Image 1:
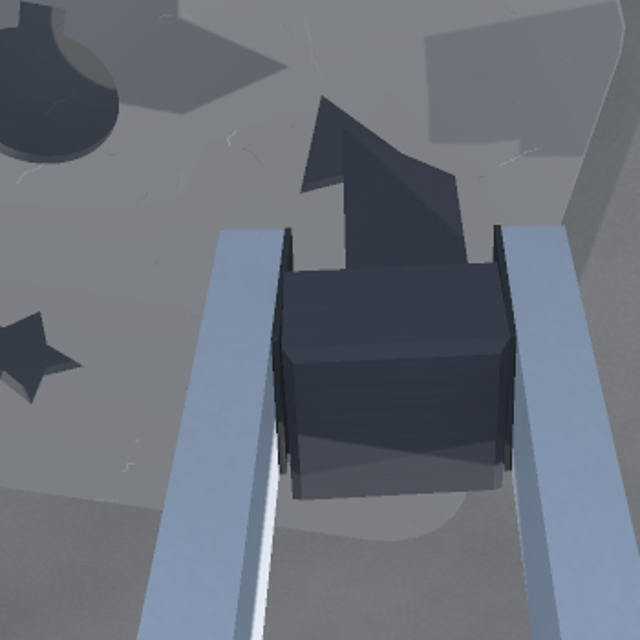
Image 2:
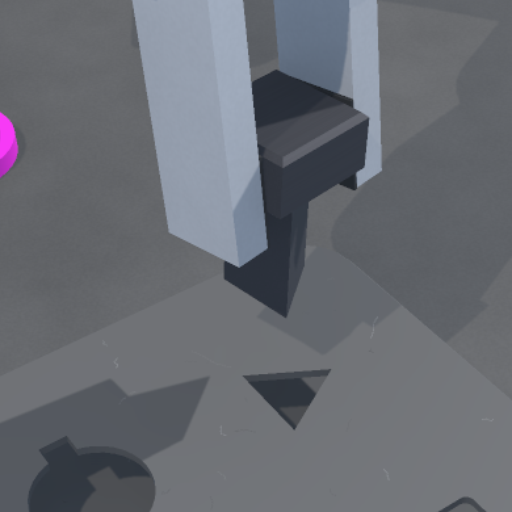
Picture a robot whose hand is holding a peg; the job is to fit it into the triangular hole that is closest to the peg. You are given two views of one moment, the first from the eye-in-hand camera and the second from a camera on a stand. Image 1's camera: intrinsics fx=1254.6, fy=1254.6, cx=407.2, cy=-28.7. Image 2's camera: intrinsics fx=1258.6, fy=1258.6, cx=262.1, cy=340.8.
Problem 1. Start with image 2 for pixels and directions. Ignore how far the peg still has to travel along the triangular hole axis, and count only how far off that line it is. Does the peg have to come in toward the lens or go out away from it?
in

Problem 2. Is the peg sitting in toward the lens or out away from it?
out

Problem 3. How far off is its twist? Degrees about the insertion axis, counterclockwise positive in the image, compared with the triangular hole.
+12.2

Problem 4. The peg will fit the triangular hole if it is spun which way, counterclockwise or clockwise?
clockwise

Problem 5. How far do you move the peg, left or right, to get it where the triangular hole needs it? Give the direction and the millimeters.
2.8 mm right

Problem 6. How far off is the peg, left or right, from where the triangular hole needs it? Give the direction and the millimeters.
2.8 mm left

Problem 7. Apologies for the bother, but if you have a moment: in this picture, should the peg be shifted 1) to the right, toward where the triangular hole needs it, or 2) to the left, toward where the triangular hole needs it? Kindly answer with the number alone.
1

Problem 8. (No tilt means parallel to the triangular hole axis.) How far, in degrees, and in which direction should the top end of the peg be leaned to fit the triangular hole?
3.2° to the left

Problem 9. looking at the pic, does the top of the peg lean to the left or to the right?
right

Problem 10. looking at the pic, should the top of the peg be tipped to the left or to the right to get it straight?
left

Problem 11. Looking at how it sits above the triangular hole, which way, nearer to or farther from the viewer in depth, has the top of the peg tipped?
Away from the viewer

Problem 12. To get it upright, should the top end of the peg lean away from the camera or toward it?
toward

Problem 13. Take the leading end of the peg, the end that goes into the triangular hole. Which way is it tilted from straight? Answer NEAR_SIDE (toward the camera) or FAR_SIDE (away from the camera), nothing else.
NEAR_SIDE
